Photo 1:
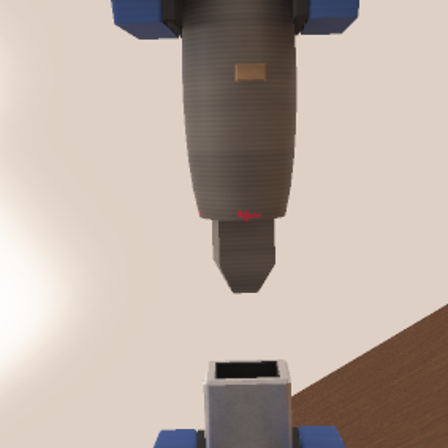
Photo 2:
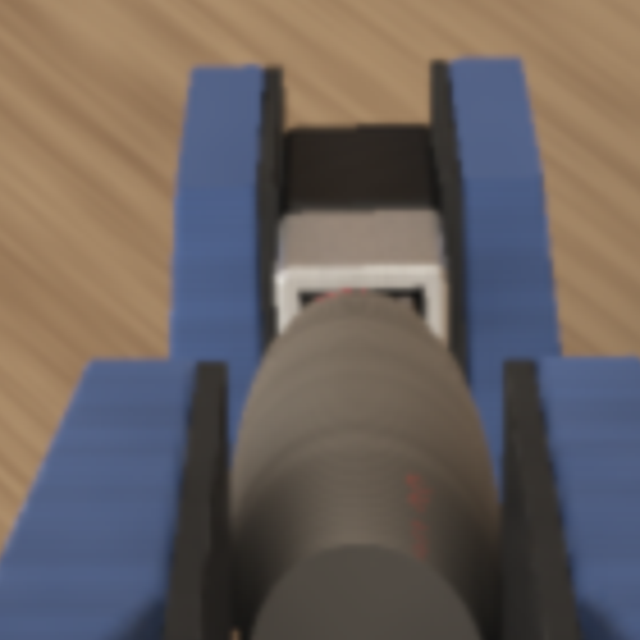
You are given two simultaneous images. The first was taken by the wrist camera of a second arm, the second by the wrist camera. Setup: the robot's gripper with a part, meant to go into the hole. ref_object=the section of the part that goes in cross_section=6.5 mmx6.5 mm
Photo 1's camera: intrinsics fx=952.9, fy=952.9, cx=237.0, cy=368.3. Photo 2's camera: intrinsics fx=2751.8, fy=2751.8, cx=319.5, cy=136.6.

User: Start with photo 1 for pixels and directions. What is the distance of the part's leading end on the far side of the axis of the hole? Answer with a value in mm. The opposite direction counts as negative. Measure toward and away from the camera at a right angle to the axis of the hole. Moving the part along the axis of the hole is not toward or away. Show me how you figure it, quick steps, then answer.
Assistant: Photo 1: tip at (244, 290), hole at (246, 369)
Photo 2: tip at (361, 336), hole at (363, 347)
Let g be the gap along the axis, d the offset away from photo 1's camera, and s the offset to the right in photo 1
s ≈ -0.1 mm
In photo 1 it looks 9.4 mm out along the axis: 0.97 g + 0.26 d = 9.4
In photo 2 it looks -0.6 mm out along the axis: 0.38 g - 0.93 d = -0.6
Solving: g = 8.6 mm, d = 4.2 mm
Final answer: +4.2

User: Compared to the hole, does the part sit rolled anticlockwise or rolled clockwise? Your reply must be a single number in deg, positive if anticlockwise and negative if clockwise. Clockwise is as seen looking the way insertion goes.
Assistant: +8

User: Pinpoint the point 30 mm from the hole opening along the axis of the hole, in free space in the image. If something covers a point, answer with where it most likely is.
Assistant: (240, 105)

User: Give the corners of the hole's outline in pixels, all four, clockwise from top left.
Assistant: (216, 362), (276, 361), (278, 377), (215, 378)

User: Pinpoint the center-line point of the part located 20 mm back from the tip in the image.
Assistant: (240, 118)

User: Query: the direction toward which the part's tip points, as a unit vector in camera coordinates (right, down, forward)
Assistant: [0.02, 0.97, 0.26]

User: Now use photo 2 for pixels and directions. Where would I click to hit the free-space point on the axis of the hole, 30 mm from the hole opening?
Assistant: (369, 582)

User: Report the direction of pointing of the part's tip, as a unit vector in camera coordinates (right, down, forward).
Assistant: [0.01, -0.31, 0.95]

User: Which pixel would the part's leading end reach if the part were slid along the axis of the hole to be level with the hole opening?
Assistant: (360, 281)

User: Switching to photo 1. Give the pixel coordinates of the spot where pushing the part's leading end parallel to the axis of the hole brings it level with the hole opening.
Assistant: (245, 360)

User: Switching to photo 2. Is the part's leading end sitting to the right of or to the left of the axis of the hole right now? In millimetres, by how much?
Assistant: 0.1 mm left

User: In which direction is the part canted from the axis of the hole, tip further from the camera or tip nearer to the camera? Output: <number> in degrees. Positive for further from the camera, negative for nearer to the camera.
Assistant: 0
